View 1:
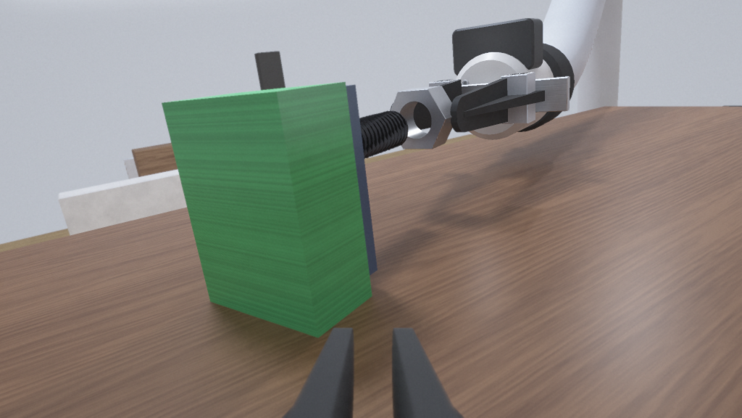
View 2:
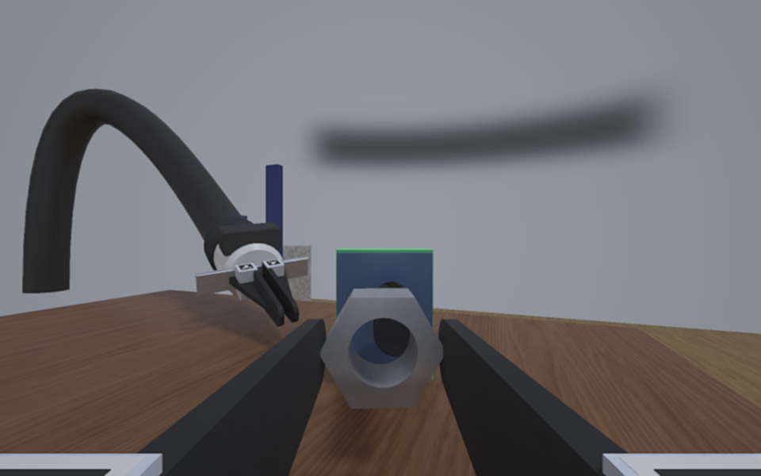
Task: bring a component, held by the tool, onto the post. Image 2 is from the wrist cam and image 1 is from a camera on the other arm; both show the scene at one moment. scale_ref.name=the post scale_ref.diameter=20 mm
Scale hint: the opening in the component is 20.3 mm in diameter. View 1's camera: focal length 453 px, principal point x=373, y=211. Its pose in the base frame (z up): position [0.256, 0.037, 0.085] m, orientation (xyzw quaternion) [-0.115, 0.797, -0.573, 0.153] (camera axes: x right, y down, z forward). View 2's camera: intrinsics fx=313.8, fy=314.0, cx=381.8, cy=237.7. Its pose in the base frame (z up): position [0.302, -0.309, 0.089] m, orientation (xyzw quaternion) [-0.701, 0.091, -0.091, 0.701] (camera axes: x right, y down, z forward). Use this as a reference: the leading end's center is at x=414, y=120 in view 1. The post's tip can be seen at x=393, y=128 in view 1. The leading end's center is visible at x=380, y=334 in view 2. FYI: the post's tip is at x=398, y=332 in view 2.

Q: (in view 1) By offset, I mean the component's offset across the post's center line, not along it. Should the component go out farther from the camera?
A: Yes
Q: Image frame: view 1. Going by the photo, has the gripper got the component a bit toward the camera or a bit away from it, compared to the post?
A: A bit toward the camera, 7.3 mm.
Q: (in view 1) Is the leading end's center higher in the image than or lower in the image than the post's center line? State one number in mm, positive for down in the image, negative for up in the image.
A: -1.0
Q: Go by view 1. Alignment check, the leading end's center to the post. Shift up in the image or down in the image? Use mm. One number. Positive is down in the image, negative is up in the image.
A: 1.0
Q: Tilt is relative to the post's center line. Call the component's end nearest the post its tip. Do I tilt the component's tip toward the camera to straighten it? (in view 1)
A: No.
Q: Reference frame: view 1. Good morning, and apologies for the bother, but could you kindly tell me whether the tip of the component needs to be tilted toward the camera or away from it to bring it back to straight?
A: Away
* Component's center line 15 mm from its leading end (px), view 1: x=427, y=116
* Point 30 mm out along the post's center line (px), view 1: x=421, y=120
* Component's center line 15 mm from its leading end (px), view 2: x=382, y=350
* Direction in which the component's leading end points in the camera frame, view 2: [-0.05, 0.00, 1.00]
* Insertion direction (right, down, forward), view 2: [-0.01, 0.00, 1.00]
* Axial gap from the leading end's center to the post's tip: 11.3 mm
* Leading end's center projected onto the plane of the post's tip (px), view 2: x=380, y=325
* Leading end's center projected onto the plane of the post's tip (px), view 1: x=404, y=123
